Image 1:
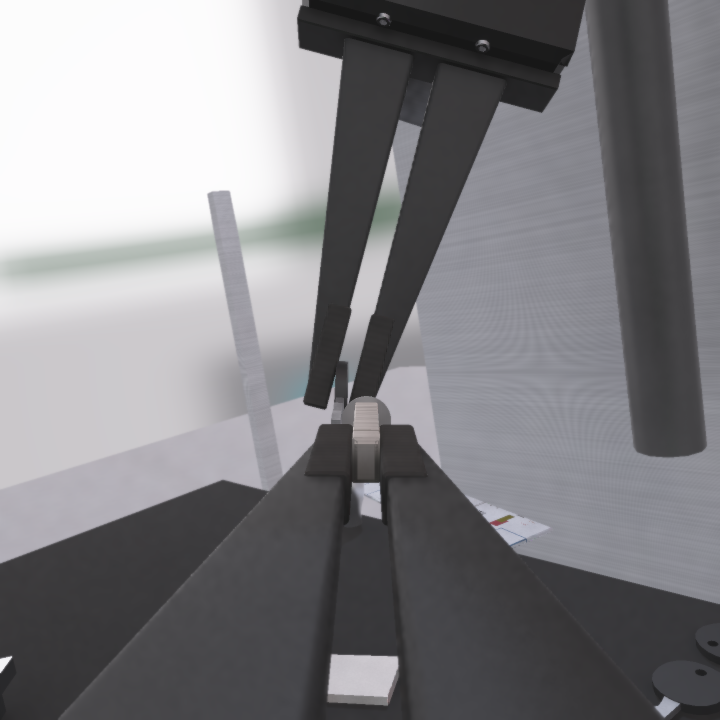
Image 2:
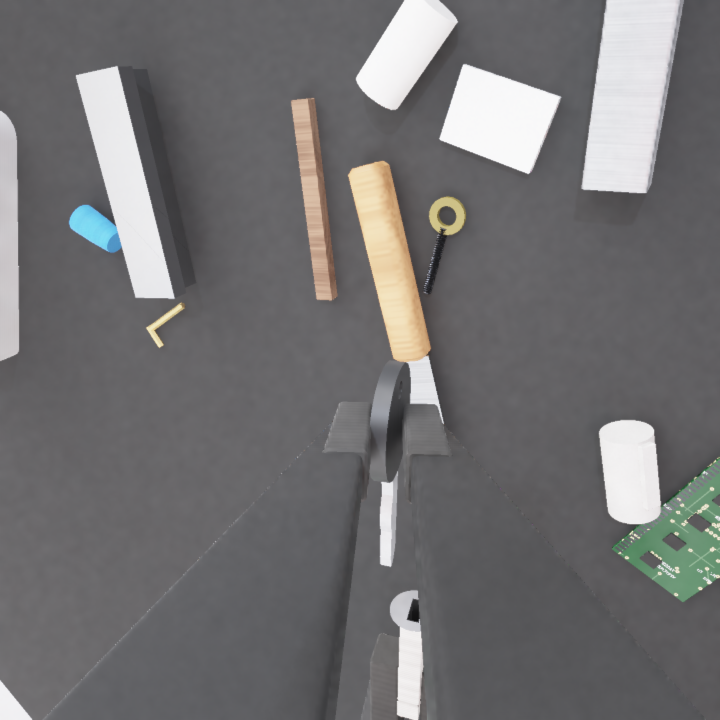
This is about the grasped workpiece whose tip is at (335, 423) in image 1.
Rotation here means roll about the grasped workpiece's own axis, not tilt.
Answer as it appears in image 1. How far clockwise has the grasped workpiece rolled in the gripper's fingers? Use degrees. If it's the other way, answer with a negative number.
-12
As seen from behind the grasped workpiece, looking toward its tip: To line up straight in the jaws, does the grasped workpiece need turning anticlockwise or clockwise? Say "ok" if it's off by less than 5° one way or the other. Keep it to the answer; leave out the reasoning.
anticlockwise
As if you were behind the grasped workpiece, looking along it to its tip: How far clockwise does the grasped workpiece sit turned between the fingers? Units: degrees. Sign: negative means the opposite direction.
12
